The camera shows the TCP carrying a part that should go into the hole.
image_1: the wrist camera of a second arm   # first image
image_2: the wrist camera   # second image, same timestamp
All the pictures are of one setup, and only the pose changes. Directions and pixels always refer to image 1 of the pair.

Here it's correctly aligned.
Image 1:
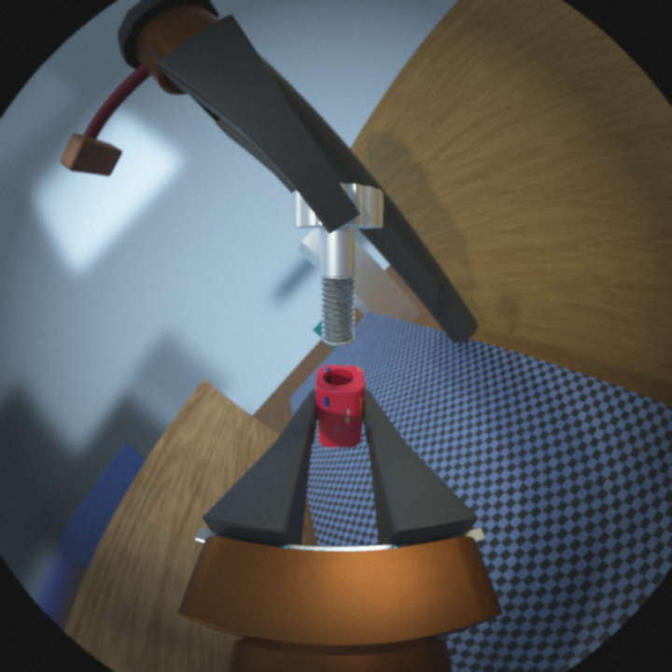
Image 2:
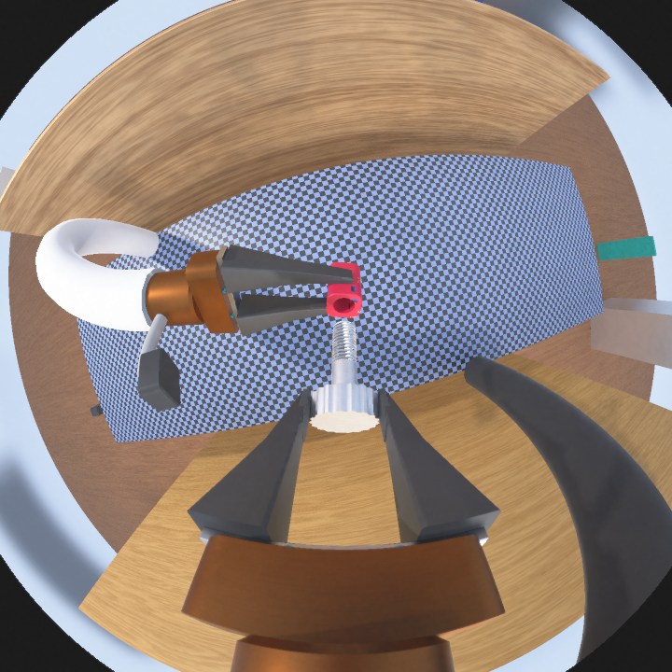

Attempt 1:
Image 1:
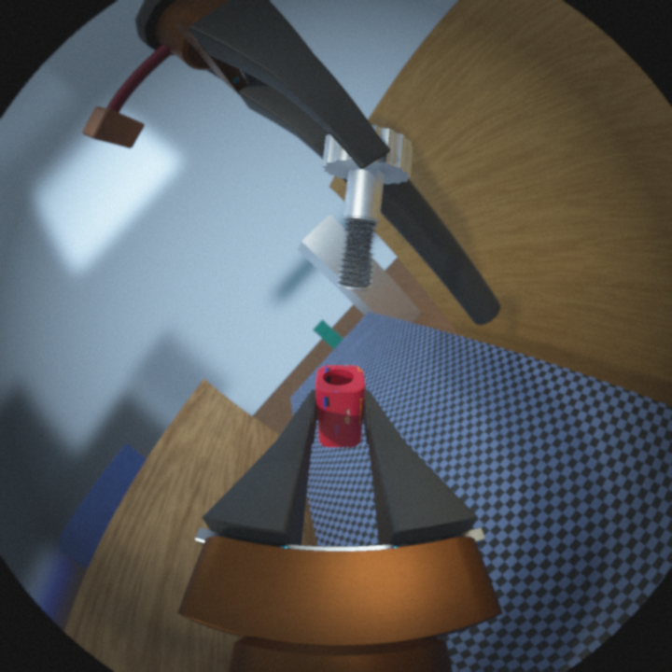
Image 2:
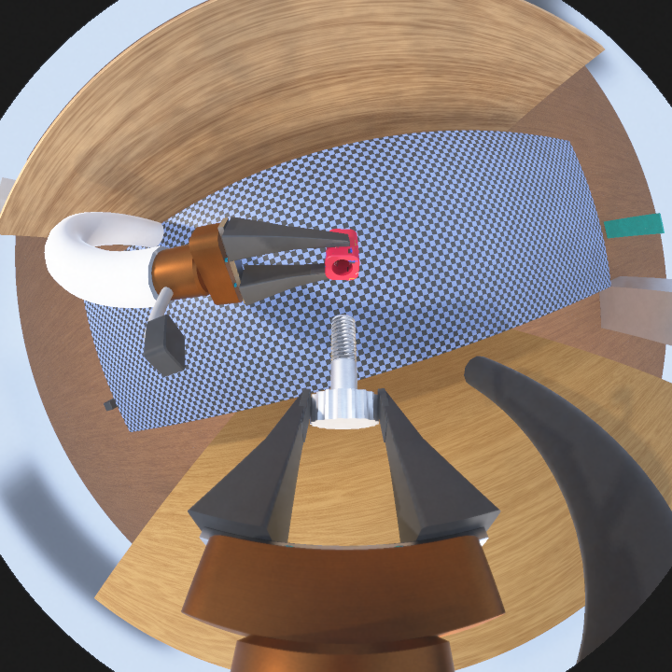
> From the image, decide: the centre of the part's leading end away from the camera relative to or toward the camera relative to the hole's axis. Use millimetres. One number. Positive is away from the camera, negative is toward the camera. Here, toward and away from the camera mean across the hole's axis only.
1.1
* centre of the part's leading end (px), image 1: [353, 287]
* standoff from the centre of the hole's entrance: 58.3 mm

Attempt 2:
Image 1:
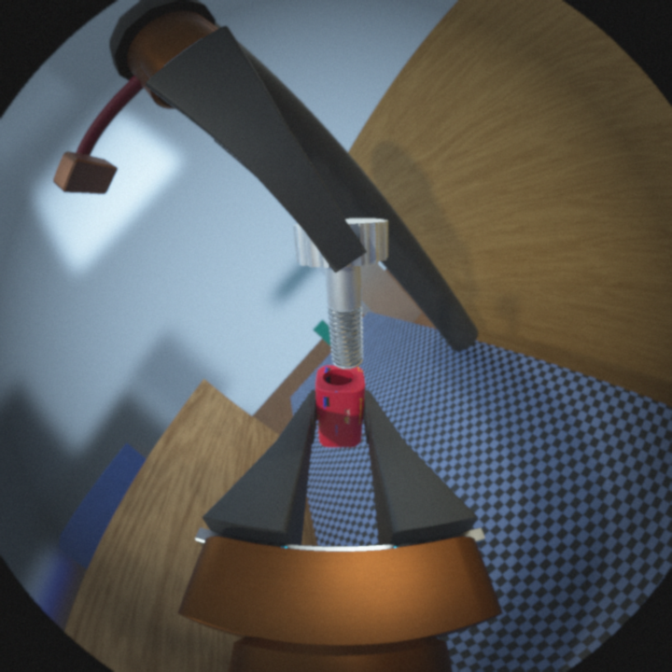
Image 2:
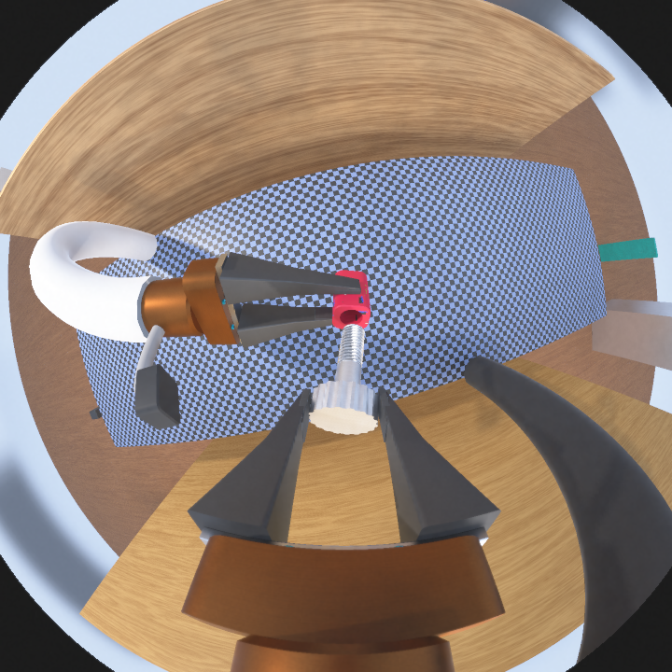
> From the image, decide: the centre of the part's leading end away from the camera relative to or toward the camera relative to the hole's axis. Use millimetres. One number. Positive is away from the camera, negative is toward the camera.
2.5
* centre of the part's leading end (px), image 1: [347, 360]
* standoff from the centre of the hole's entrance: 10.6 mm

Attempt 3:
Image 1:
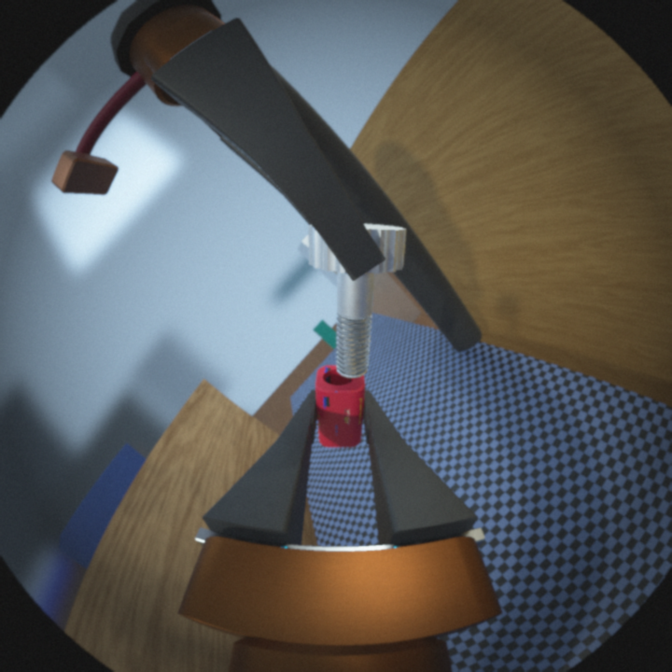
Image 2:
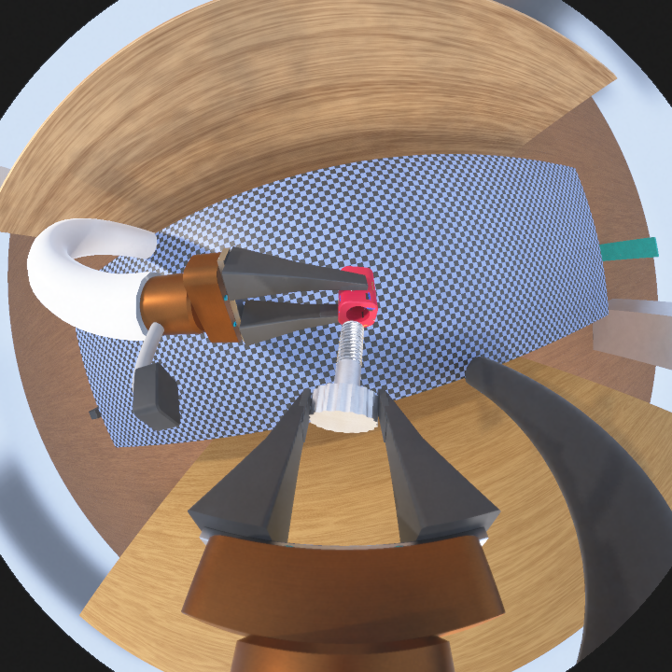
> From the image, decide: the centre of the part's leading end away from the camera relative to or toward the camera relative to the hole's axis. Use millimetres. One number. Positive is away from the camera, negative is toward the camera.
-3.5
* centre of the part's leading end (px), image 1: [352, 369]
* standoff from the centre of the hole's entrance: 7.8 mm

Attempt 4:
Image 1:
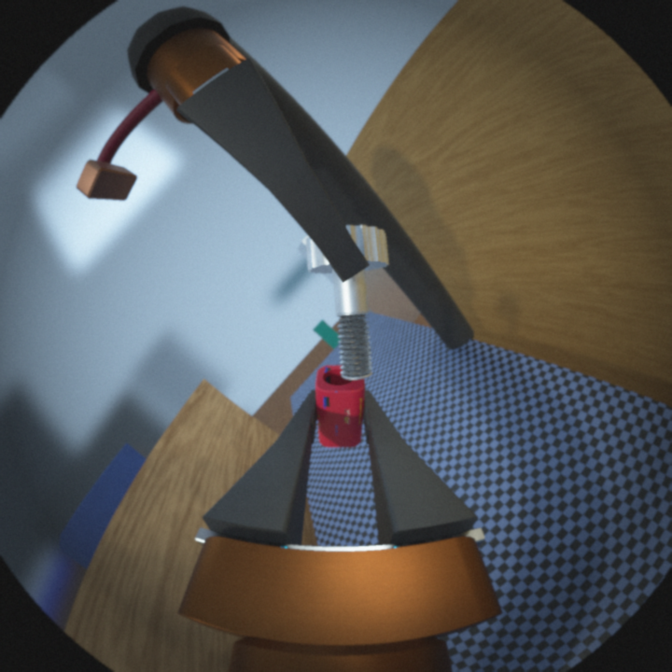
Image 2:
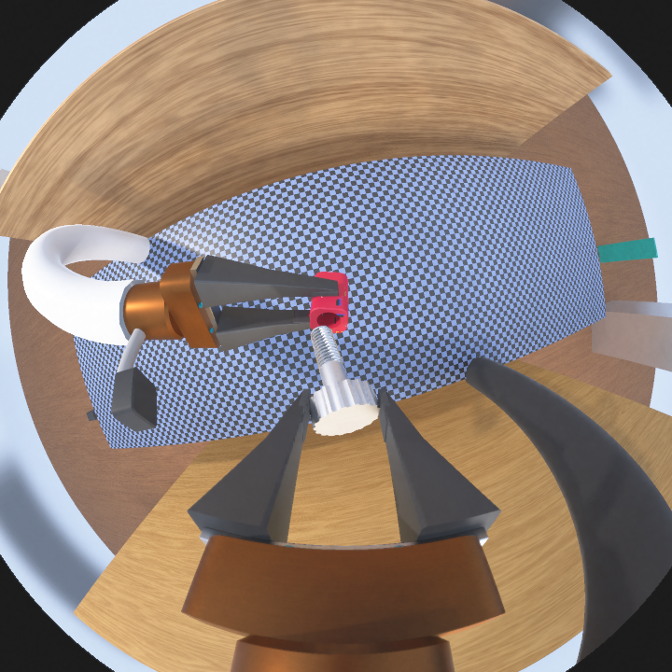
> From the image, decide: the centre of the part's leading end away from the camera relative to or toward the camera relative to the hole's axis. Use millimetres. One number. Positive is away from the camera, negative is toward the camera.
-5.7
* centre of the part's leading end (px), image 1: [356, 375]
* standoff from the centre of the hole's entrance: 4.8 mm

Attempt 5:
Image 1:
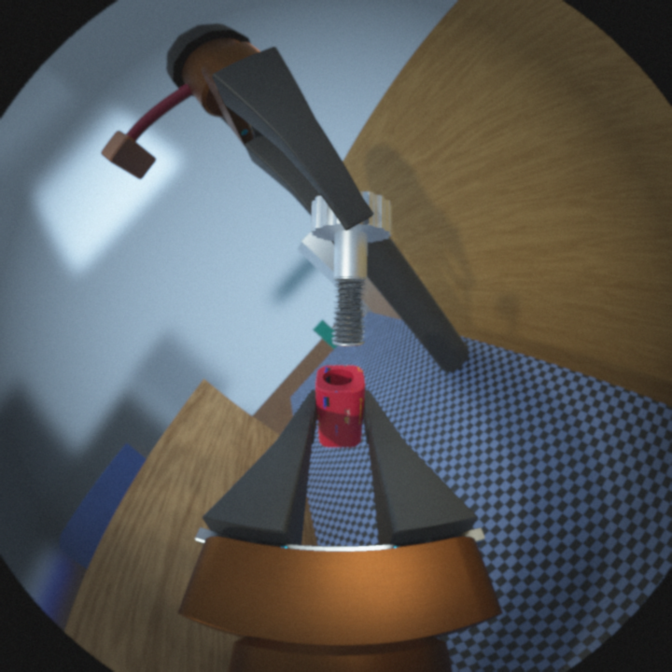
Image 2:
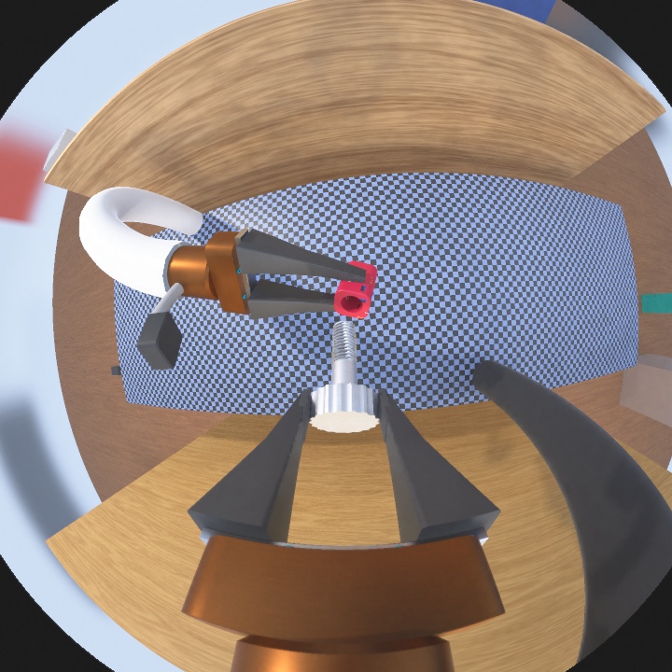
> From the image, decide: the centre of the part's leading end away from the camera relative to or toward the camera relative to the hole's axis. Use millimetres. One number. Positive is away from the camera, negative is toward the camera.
-0.8
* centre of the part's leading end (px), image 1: [348, 343]
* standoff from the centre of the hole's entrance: 24.2 mm
